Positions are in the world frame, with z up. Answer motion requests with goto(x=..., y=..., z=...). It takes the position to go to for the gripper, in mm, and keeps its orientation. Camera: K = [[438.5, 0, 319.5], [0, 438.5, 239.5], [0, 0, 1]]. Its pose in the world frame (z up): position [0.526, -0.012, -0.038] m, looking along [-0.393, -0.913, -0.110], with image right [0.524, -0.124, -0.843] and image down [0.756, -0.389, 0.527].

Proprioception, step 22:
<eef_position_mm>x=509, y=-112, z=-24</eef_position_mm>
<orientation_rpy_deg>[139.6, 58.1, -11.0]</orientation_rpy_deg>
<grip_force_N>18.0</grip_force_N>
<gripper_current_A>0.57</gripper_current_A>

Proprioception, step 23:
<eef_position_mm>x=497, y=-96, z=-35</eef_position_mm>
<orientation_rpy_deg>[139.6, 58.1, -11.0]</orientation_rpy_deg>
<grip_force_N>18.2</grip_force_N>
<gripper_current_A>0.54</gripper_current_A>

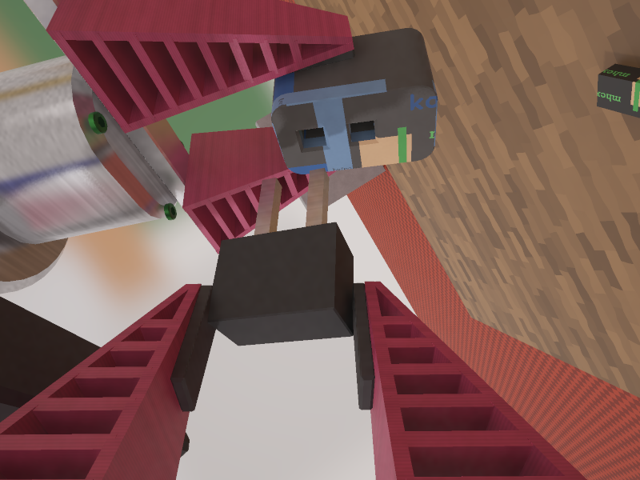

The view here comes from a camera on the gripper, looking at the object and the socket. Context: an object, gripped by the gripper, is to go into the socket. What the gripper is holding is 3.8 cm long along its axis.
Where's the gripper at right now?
x=497, y=-96, z=-35
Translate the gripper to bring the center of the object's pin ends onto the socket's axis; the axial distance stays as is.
goto(x=502, y=-93, z=-44)
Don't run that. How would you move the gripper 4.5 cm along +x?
goto(x=542, y=-96, z=-35)
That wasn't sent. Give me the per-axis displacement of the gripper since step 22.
x=-12, y=16, z=-11
